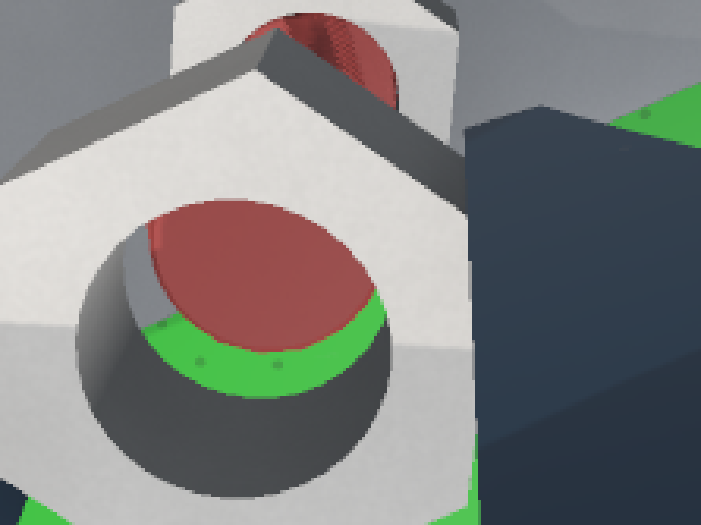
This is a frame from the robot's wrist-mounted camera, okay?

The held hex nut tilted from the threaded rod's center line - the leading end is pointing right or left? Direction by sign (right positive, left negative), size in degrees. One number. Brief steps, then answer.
Leading end at (258, 270)
20 mm back along its center line: (234, 350)
If it were straight, that would be at (234, 351)
The difference has a component of 0.0 px left
At about 12.96 px/mm, that's 0.0 / 12.96 = 0.0 mm
Its rear end leans asin(0.0 / 20) = 0° that way
=> 0
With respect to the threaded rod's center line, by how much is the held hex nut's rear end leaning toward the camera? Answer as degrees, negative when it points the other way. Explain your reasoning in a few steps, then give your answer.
If it were straight, the held hex nut would be seen about 19° from end-on
It's seen about 19° from end-on
Its rear end leans 19 - 19 = 0°
=> 0
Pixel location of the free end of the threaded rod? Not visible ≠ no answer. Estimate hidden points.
(267, 240)
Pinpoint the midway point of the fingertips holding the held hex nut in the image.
(254, 281)
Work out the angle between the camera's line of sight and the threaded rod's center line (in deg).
18 deg
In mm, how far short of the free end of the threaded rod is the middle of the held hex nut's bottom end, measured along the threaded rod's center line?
9.2 mm
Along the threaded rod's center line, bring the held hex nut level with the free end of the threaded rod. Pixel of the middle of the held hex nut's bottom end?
(267, 240)
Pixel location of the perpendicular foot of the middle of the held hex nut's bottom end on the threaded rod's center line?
(258, 270)
